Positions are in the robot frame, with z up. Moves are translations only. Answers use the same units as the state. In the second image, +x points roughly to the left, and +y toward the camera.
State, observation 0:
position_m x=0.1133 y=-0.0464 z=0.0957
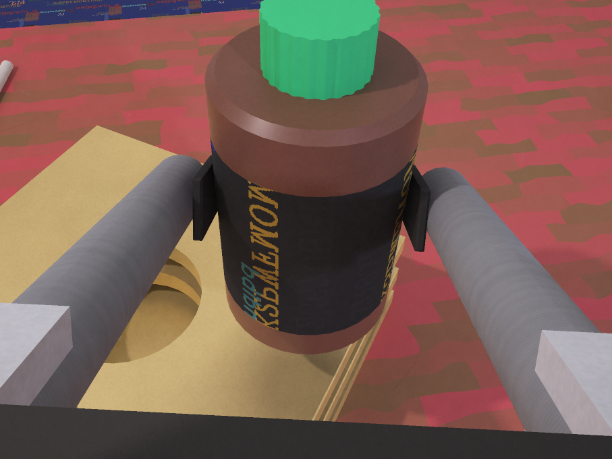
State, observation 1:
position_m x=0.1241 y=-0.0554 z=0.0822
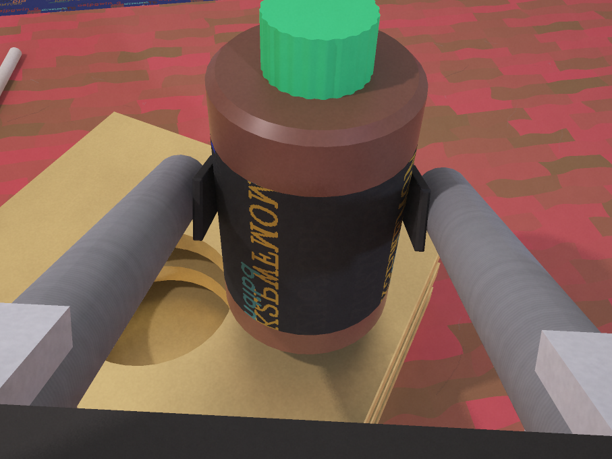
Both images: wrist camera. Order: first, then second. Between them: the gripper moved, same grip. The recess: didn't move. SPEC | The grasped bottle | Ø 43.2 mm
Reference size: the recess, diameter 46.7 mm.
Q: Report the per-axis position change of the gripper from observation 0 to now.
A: x=0.0108 y=-0.0090 z=-0.0135
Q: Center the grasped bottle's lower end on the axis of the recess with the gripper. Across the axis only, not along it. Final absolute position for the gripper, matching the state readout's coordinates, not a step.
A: x=0.1677 y=-0.0613 z=0.0822
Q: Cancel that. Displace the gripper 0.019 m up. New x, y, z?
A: x=0.1241 y=-0.0554 z=0.1012
